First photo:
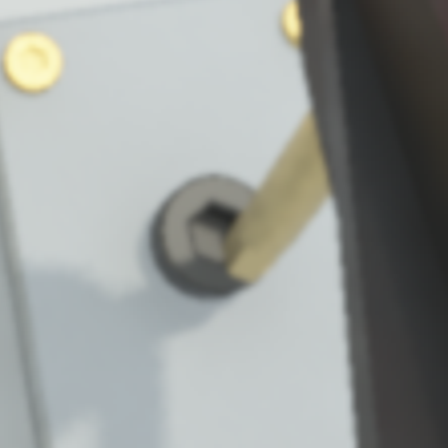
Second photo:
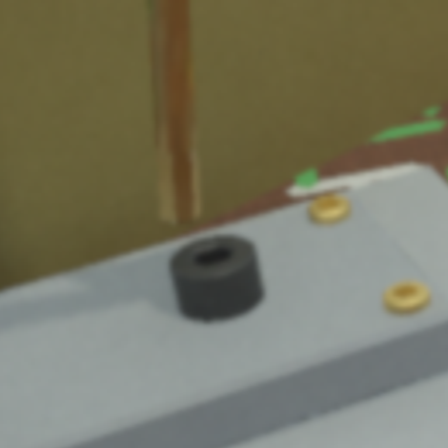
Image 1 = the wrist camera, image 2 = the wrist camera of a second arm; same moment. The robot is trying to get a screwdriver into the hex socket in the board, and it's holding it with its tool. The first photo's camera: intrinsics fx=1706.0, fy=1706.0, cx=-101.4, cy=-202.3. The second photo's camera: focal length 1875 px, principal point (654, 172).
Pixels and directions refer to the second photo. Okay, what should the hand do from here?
Swing the screwdriver's rear end 8 degrees left, pivoting on its tip. Move the screwdriver 2.9 mm right and 1.3 mm away from the camera. Then push it straight in.
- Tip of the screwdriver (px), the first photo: (247, 256)
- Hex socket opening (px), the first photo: (218, 233)
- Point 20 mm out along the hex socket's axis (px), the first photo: (262, 204)
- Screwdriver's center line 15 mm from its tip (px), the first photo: (278, 212)
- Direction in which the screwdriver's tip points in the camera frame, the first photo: [0.00, 0.49, 0.87]
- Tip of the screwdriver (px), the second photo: (180, 217)
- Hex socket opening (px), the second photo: (212, 254)
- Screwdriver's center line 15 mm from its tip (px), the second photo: (174, 109)
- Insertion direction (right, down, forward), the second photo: [0.07, 0.89, 0.45]
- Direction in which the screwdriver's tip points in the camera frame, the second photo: [-0.05, 0.92, 0.40]
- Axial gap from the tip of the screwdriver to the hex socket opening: 6.9 mm
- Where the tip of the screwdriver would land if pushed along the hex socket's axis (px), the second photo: (190, 263)
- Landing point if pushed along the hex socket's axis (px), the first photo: (232, 264)
